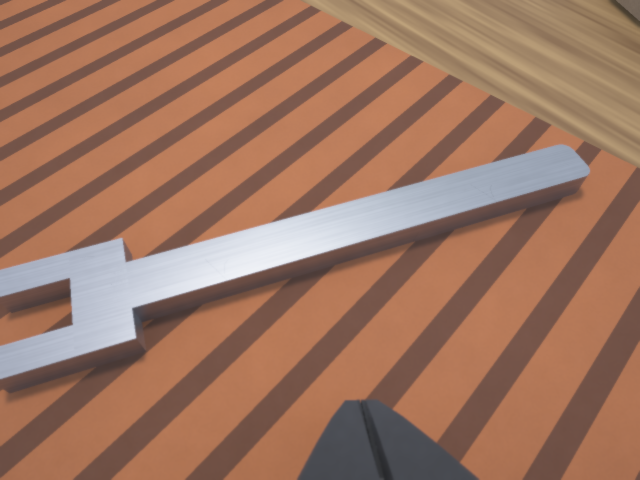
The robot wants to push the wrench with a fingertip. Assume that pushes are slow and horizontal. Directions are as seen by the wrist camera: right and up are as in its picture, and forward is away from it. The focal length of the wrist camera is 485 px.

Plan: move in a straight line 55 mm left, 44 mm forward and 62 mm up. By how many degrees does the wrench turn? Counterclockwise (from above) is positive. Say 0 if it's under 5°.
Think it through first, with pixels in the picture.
The push goes from (360, 422) to (181, 183).
In the picture, it goes mostly up.
The center of mass is at (294, 246).
The push's line passes left of the center of mass.
Pushing up, left of the center of mass, turns it clockwise.
Answer: -25

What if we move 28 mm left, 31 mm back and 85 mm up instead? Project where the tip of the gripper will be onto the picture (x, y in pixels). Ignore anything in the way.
(215, 3)
